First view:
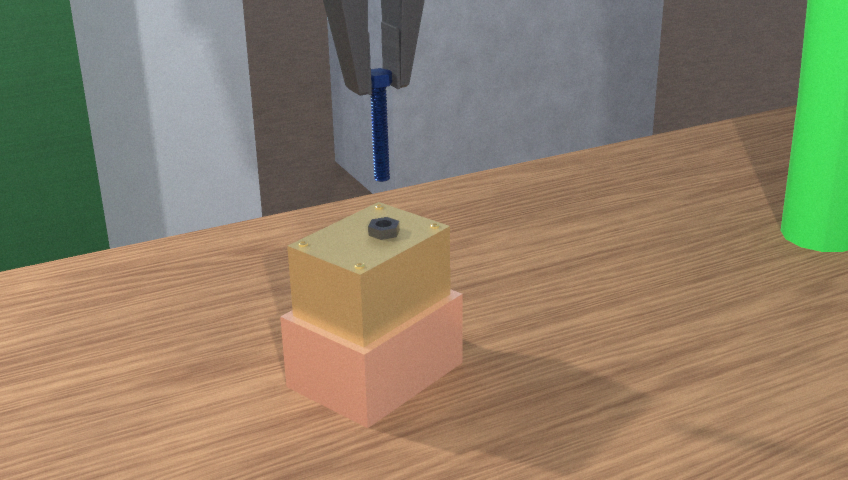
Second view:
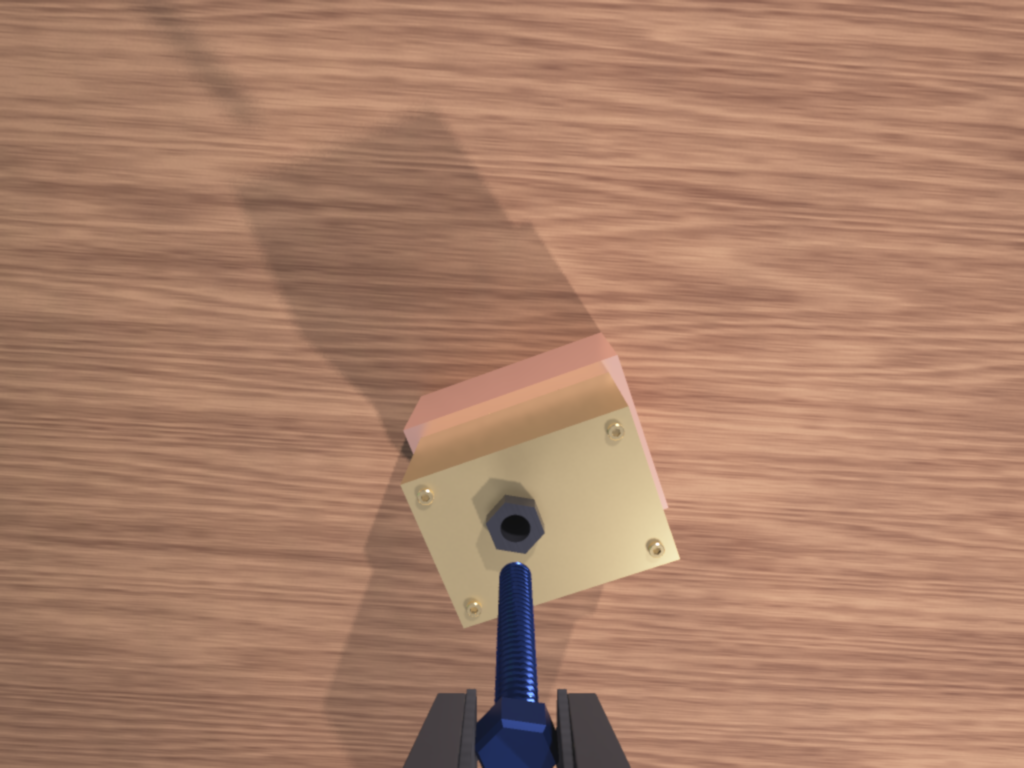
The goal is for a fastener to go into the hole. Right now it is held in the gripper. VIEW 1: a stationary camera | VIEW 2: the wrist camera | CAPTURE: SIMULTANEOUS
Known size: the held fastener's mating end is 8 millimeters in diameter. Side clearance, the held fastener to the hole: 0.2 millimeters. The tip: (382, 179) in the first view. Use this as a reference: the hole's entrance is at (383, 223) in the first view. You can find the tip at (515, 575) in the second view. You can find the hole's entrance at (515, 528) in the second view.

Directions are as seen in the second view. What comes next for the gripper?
It's lined up and straight, so push it straight in.
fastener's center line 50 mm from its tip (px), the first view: (377, 80)
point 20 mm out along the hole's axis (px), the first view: (382, 186)
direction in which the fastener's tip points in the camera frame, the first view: [0.02, 0.90, 0.44]
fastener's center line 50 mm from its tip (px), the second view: (516, 737)
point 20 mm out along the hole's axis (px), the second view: (515, 566)
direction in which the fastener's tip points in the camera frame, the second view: [-0.01, -0.26, 0.97]
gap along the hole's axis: 24.2 mm
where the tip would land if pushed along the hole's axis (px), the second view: (515, 528)
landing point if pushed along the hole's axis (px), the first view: (383, 223)
